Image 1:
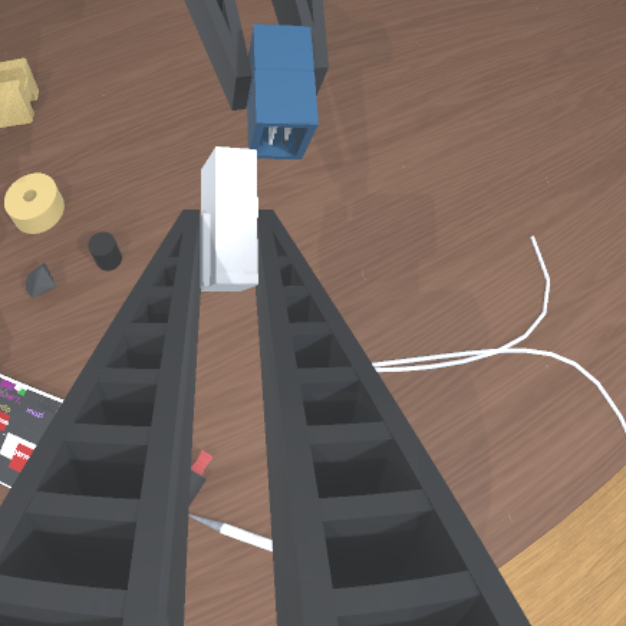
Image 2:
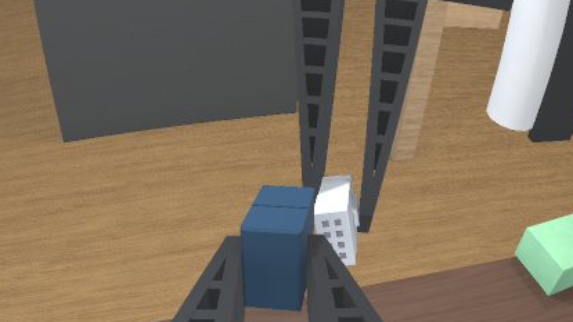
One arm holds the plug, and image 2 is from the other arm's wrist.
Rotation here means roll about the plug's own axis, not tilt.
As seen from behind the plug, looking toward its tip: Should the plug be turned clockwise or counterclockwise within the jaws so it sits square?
Counterclockwise
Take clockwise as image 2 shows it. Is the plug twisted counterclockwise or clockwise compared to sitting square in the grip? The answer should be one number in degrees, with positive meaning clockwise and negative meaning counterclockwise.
-14
